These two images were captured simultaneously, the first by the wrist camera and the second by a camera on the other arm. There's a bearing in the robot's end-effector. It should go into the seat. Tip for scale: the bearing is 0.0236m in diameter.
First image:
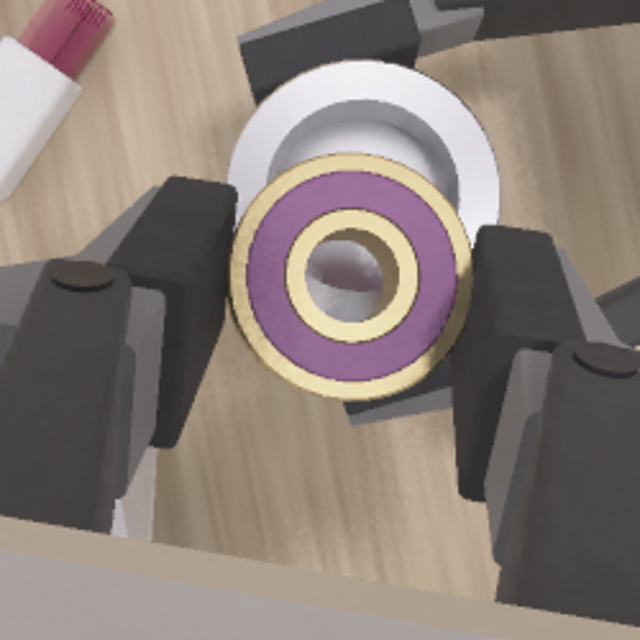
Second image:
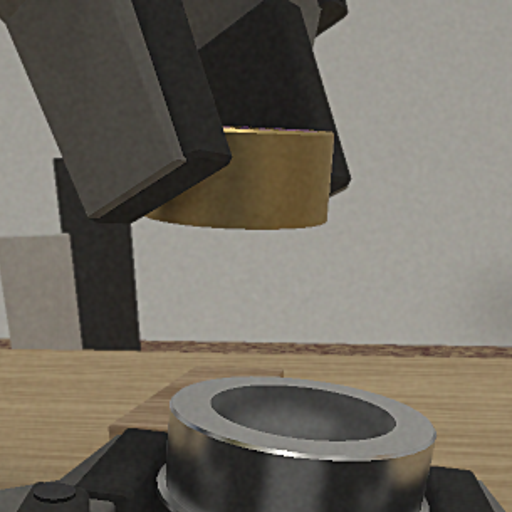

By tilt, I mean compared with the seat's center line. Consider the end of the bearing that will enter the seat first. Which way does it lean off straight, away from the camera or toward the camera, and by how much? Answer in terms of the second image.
Away from the camera, 5°

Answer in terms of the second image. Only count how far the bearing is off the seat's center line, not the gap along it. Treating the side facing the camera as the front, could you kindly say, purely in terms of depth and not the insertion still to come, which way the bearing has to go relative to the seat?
Toward the front

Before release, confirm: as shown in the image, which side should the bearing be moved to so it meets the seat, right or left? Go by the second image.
Right

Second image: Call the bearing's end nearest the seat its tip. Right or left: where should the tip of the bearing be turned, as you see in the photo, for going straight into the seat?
left

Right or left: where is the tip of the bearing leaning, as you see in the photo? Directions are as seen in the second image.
right
